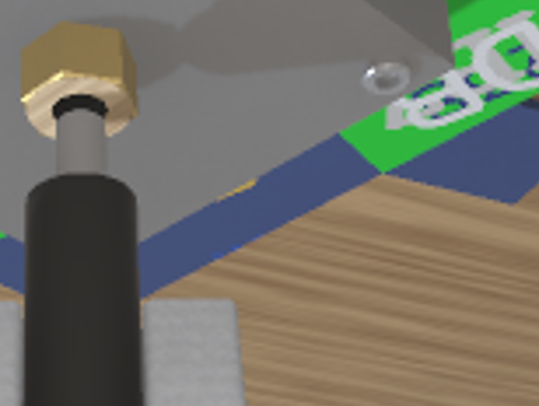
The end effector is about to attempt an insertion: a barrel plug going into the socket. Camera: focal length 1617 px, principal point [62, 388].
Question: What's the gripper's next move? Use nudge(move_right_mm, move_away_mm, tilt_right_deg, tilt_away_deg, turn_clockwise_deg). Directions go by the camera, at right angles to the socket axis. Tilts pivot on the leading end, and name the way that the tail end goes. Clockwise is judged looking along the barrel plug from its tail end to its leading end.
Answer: nudge(-0.1, 0.1, 0, 0, 0)
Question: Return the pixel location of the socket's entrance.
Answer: [79, 110]
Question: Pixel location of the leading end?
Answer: [80, 119]
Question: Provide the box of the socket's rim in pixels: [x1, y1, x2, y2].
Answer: [51, 93, 107, 127]
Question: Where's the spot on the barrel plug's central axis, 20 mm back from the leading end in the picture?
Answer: [82, 277]
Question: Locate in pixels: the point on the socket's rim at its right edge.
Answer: [107, 110]
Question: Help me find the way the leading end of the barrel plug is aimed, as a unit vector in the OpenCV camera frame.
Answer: [0.00, -0.89, 0.45]
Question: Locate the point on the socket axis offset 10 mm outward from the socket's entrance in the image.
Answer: [80, 186]
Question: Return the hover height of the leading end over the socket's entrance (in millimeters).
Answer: 1.2
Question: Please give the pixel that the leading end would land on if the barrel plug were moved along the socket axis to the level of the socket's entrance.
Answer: [80, 110]
